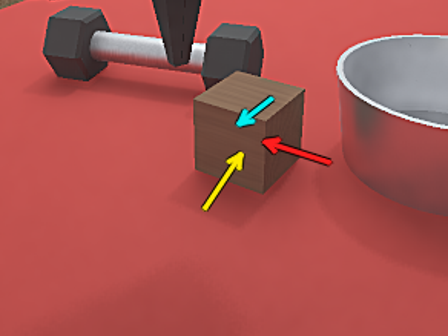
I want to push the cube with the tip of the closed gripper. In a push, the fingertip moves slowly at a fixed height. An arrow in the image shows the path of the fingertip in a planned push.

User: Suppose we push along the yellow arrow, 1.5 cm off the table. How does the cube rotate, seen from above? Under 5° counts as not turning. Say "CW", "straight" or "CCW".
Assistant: straight
